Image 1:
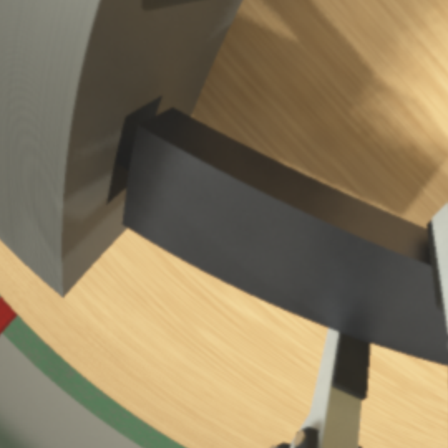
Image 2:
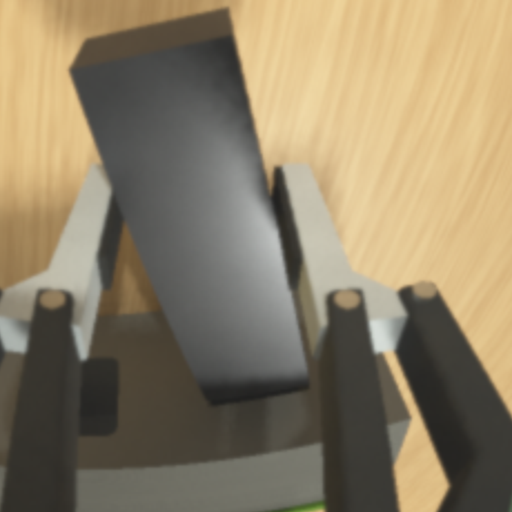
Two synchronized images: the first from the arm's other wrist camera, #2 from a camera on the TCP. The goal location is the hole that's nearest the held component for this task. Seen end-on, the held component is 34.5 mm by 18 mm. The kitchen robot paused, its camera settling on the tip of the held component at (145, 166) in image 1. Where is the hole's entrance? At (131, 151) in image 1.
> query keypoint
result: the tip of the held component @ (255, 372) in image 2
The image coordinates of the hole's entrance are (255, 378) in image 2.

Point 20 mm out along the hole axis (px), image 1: (183, 188)
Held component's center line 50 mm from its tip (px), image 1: (295, 245)
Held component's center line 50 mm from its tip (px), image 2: (226, 282)
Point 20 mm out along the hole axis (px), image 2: (252, 347)
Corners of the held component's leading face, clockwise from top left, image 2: (205, 360), (302, 343), (310, 384), (206, 401)
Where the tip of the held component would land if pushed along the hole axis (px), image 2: (256, 382)
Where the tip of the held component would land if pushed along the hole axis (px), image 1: (128, 154)

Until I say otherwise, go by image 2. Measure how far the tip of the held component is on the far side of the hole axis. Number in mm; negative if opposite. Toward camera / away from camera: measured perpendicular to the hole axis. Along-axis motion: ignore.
-1.7

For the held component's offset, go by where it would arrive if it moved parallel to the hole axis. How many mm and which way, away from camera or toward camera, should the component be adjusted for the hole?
1.7 mm away from the camera.

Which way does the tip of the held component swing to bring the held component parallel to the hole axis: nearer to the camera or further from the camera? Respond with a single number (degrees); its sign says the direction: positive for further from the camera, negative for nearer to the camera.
0

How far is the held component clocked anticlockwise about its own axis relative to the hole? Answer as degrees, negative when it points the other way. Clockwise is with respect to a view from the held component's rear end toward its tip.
-5

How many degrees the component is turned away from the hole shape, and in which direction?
5° clockwise

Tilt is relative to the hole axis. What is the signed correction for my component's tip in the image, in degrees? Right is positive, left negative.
-7°

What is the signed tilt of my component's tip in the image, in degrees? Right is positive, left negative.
7°

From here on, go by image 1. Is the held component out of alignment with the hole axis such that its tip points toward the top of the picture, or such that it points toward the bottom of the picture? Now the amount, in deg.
Down, 5°

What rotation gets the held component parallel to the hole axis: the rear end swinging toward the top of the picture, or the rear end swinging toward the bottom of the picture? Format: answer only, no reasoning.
Down

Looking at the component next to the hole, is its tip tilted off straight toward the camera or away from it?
Its tip is tilted off away from the camera.

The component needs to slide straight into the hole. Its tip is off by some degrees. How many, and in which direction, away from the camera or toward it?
5 degrees, away from the camera.
